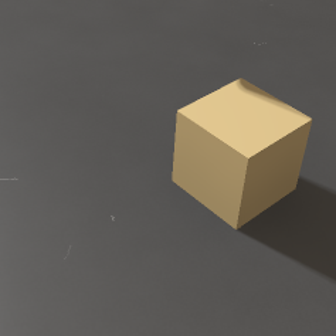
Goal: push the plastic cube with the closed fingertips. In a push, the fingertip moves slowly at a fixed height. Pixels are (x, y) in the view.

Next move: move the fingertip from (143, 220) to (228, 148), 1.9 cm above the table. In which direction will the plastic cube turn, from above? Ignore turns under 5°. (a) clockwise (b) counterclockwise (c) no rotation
c
